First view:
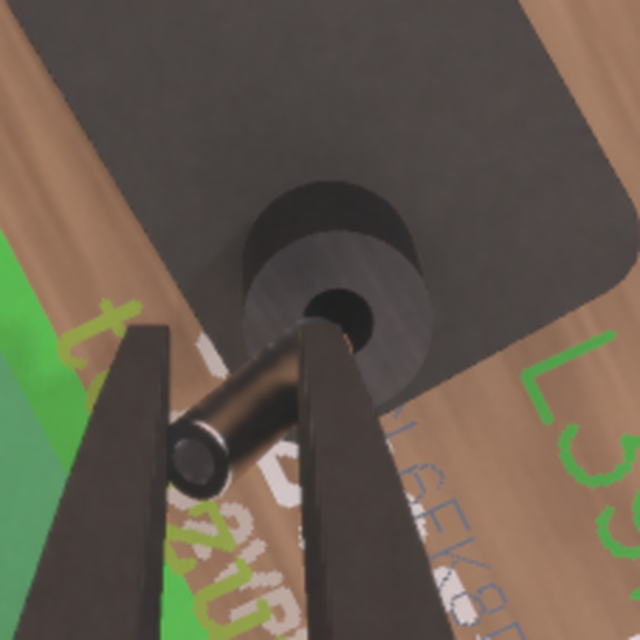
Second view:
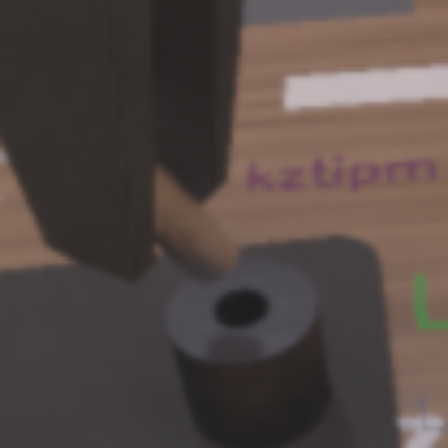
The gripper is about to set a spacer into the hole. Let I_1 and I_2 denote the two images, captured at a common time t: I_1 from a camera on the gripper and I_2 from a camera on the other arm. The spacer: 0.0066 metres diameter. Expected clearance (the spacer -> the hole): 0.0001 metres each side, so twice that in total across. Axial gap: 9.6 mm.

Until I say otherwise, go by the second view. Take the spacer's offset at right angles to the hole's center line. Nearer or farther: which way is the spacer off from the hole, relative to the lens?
Nearer
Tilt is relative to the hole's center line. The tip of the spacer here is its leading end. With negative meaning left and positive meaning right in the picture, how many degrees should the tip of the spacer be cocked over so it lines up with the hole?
-16°
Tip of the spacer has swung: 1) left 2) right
2
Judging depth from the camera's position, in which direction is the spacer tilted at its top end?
Toward the camera's position
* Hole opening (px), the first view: (338, 323)
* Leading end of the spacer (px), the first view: (319, 352)
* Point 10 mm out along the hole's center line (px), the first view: (344, 366)
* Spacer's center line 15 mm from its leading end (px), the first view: (242, 419)
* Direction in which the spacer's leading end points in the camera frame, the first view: [0.46, -0.12, 0.88]
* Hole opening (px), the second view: (241, 308)
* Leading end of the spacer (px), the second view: (210, 256)
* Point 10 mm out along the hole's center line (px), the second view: (228, 244)
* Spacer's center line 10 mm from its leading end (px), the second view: (175, 221)
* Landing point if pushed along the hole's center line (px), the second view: (223, 318)
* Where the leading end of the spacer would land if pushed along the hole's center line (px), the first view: (314, 312)
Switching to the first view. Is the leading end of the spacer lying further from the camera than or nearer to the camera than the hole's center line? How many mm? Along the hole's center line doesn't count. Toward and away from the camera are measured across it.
1.4 mm nearer
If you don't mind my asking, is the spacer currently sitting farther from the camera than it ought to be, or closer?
closer
